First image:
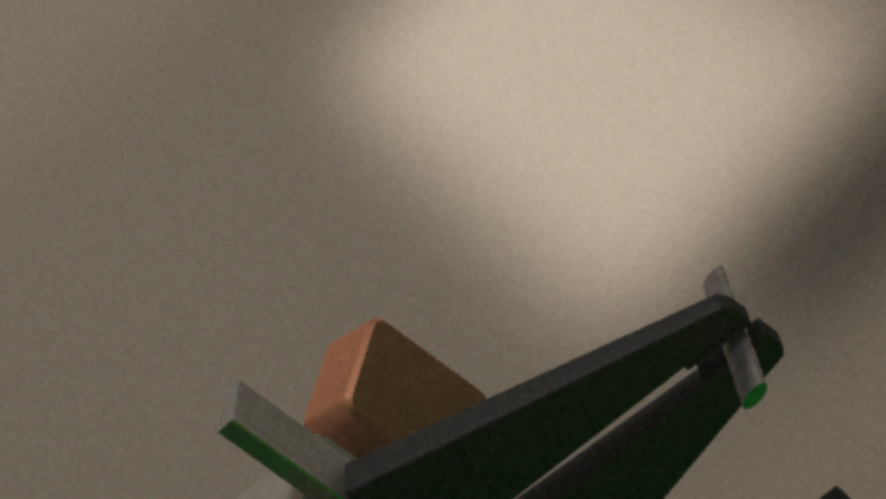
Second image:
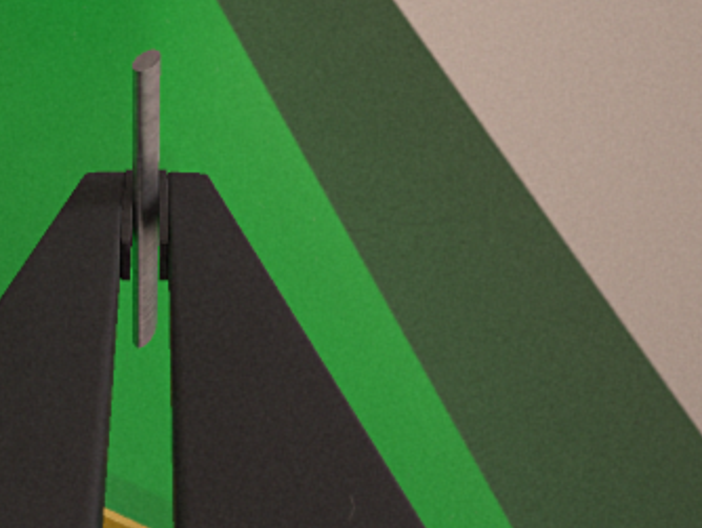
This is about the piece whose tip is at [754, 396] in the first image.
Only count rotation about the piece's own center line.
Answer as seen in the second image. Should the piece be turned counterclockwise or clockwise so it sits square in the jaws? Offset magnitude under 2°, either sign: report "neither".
Counterclockwise
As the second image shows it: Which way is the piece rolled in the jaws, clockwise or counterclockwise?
Clockwise
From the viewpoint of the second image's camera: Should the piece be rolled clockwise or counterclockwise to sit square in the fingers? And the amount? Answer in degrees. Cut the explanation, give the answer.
15° counterclockwise
